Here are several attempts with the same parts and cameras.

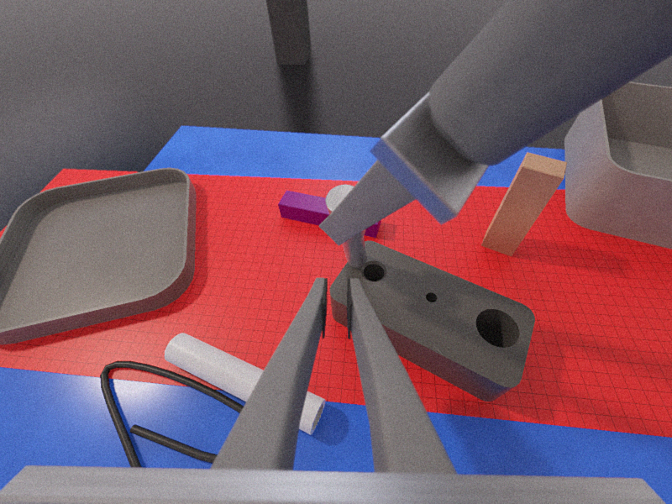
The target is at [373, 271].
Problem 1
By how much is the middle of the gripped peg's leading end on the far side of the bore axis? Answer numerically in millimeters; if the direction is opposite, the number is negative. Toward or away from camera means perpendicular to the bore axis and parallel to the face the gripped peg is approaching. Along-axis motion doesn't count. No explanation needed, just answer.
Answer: +8.7
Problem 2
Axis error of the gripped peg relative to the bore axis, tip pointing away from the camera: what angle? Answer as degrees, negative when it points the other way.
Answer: +10
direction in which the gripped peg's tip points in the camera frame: [0.16, 0.47, 0.87]

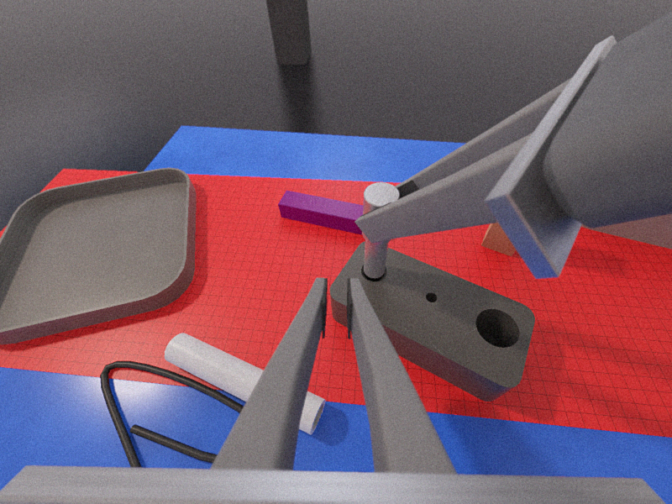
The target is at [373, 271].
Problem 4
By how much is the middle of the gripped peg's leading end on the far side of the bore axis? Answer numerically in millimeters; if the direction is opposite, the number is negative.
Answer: 0.0
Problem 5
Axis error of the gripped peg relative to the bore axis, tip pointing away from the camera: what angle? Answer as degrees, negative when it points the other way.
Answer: 0
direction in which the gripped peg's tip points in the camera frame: [0.03, 0.61, 0.79]

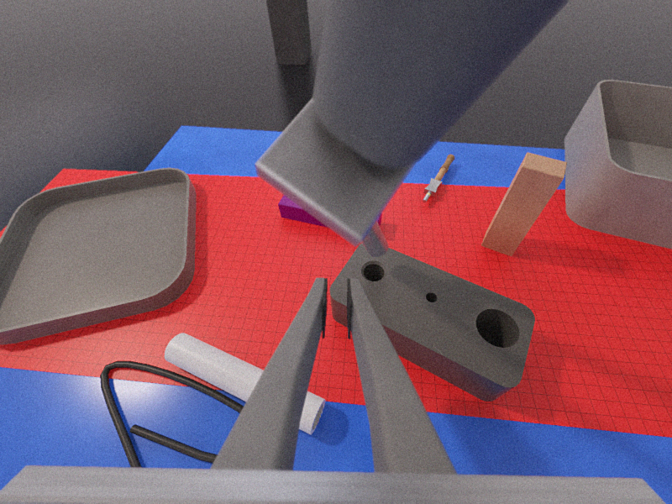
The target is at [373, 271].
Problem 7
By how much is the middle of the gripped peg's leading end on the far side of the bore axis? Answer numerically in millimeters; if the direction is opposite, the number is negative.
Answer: +4.2
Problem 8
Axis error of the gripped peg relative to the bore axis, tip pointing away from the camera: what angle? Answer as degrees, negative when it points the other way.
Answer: +6
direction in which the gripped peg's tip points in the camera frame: [0.39, 0.52, 0.76]

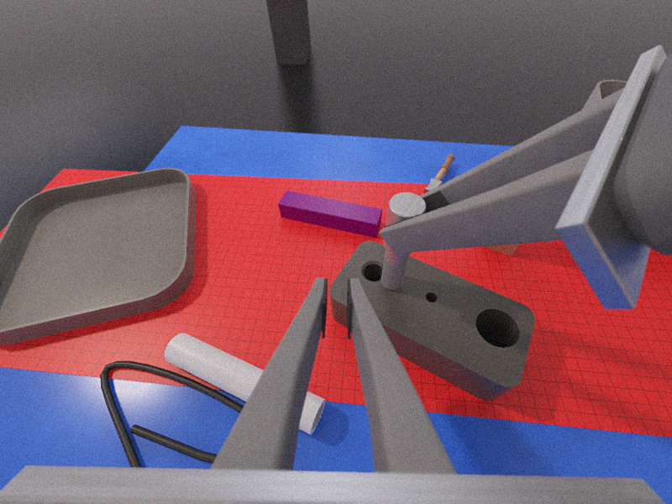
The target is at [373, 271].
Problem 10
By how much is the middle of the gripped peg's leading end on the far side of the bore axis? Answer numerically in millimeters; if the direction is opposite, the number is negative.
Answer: -7.0
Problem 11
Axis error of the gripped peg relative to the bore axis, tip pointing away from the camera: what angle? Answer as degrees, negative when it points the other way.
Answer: -2
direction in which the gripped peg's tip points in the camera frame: [0.02, 0.63, 0.77]
